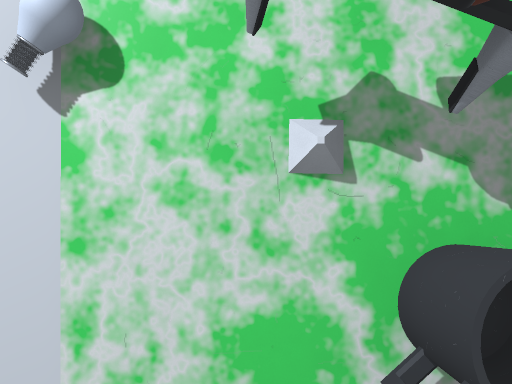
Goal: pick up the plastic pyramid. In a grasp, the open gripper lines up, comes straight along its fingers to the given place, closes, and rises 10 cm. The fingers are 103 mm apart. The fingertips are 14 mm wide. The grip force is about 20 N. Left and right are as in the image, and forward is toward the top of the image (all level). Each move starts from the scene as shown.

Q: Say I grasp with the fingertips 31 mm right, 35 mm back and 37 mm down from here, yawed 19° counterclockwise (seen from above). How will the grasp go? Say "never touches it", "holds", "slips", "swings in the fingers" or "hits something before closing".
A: hits something before closing

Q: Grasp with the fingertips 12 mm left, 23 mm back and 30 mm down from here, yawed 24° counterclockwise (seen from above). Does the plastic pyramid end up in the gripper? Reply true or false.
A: false

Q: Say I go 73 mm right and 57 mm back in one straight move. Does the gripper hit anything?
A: No.

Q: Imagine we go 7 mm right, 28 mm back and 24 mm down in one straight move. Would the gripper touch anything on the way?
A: No.
